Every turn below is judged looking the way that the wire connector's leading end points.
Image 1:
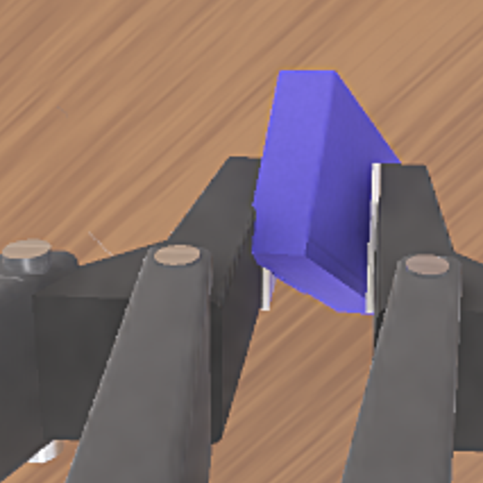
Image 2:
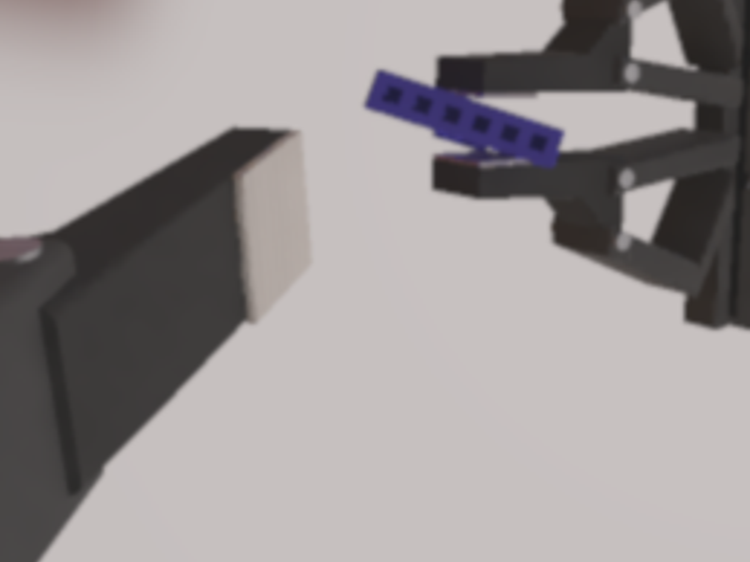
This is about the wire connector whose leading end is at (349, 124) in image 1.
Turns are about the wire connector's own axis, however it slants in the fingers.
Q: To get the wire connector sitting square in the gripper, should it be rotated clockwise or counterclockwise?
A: Clockwise
